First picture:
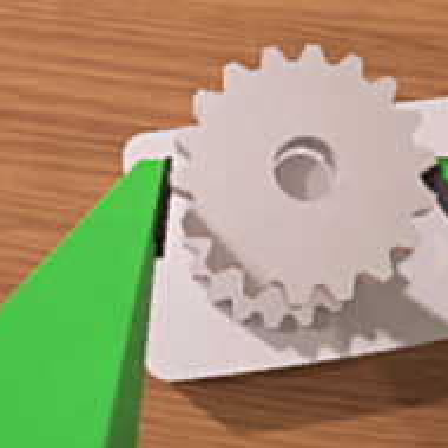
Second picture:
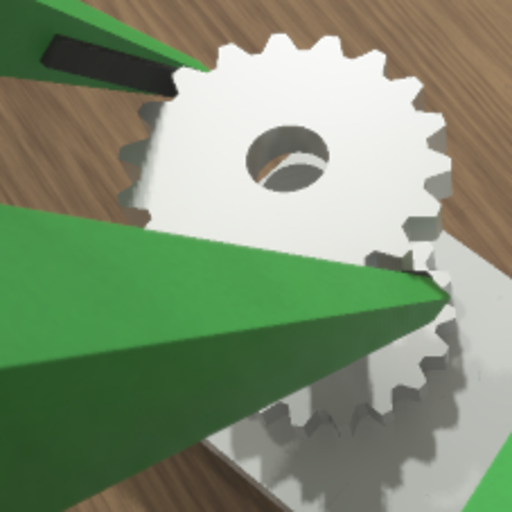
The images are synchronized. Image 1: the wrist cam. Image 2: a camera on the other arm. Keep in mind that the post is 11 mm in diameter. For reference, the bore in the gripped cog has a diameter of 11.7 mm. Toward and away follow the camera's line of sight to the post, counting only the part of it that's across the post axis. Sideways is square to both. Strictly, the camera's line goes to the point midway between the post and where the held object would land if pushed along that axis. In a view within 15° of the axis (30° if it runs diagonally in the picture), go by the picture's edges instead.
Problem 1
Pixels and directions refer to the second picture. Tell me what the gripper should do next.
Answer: It's lined up and straight, so slide it straight on.
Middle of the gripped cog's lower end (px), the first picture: (302, 179)
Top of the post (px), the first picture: (300, 183)
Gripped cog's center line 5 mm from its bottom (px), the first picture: (305, 171)
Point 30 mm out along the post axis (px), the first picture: (323, 128)
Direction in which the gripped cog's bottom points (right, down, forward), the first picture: [0.00, 0.37, 0.93]
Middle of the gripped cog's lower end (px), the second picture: (295, 184)
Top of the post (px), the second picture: (298, 193)
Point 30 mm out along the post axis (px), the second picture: (259, 64)
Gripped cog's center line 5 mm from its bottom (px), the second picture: (290, 166)
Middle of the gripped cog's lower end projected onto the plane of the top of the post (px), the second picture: (298, 194)
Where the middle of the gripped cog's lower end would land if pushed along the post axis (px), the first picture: (300, 183)
